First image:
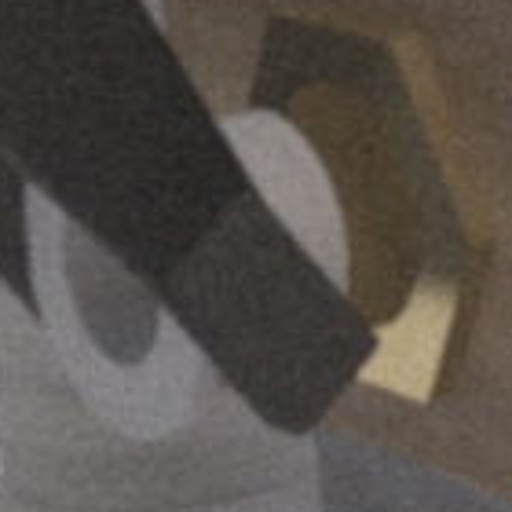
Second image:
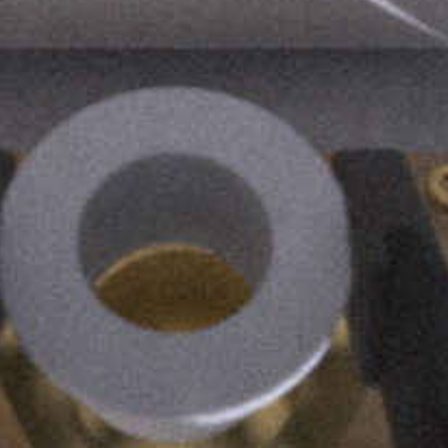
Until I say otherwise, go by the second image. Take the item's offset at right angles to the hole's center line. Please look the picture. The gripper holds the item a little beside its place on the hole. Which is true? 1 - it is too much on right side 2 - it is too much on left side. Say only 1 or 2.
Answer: 2
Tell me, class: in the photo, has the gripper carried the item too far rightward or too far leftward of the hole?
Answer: It has carried it too far leftward.
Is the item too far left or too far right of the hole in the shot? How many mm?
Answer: Left, 1.0 mm
